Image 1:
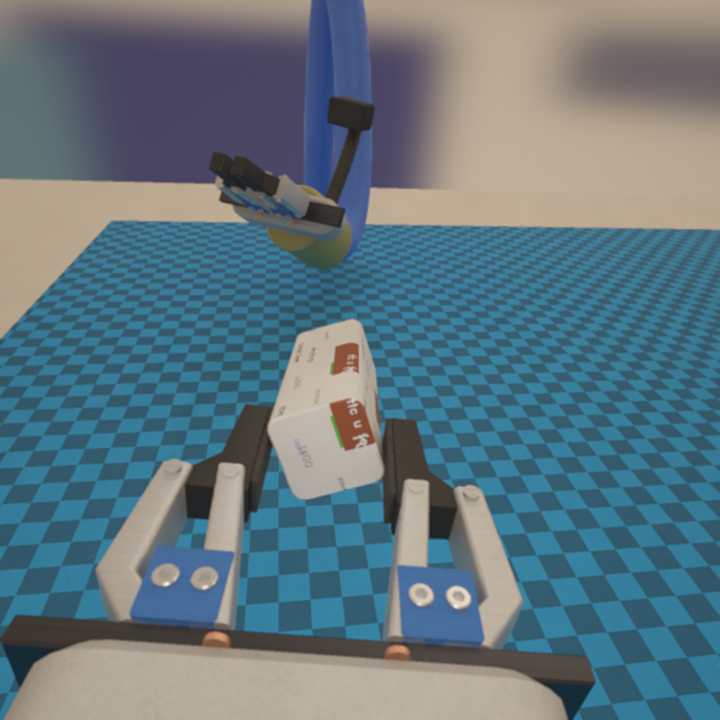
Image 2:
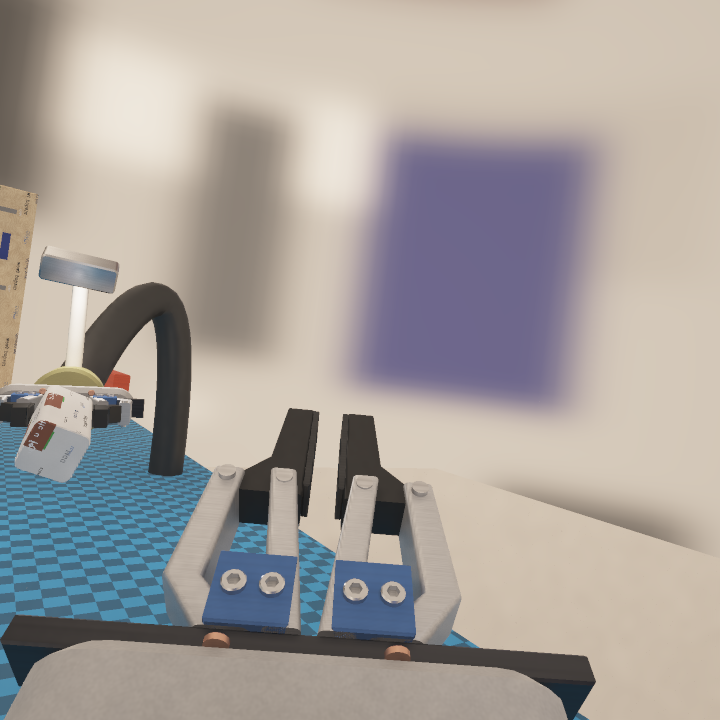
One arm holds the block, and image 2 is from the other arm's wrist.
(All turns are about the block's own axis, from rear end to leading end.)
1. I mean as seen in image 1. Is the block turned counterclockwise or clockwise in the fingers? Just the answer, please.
Counterclockwise
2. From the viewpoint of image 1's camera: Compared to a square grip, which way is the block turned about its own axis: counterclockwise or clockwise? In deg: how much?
Counterclockwise, 23 deg
